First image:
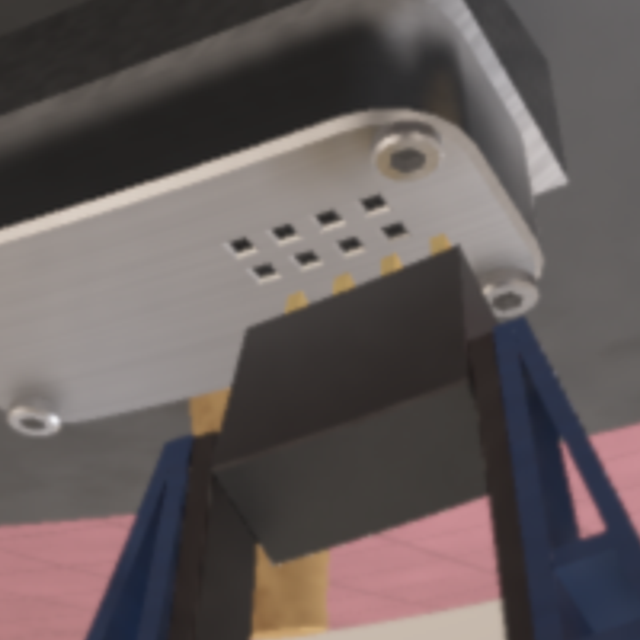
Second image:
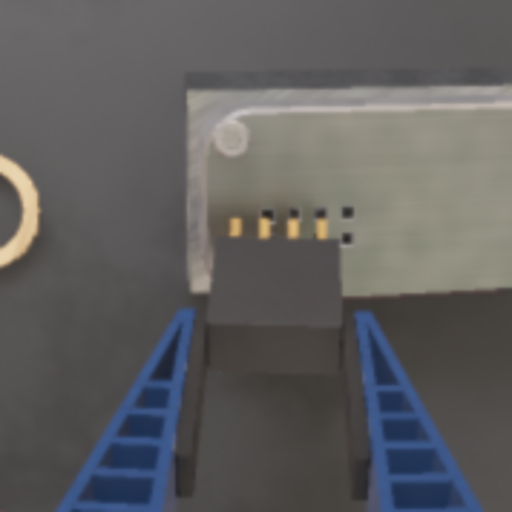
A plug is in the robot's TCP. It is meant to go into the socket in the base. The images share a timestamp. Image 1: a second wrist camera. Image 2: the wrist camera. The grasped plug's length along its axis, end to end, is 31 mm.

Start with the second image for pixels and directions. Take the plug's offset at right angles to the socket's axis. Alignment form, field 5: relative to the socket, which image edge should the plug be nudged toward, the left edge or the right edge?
Right edge

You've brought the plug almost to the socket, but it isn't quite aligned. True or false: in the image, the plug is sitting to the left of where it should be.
True

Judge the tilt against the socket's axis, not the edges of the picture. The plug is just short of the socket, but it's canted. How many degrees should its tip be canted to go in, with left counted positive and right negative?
+7°

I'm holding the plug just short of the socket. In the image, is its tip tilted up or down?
Up
